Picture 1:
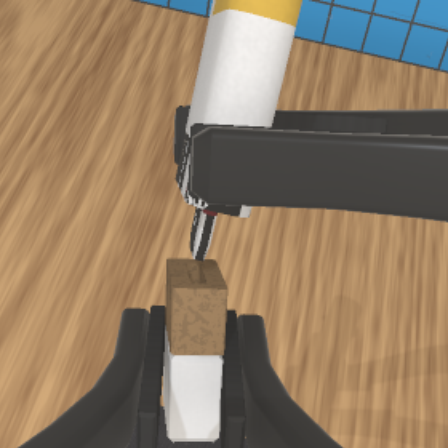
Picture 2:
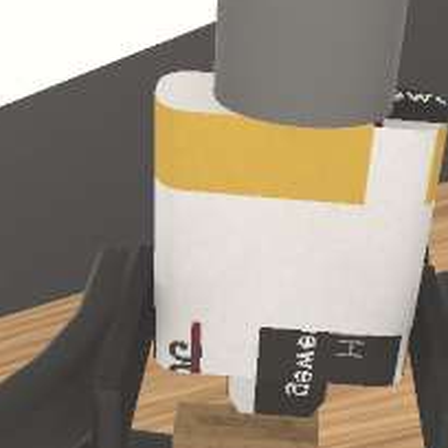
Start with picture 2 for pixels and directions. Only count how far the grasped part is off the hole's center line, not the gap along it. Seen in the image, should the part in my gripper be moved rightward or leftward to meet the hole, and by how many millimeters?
Leftward, 3.3 mm

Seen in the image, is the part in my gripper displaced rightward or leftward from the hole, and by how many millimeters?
Rightward, 3.3 mm

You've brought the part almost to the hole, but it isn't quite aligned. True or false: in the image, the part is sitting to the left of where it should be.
False

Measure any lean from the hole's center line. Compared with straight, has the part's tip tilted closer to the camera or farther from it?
Farther from the camera.

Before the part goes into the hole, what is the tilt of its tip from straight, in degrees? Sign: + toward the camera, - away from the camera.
-10.3°

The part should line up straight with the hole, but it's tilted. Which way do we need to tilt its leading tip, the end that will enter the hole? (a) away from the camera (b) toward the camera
b
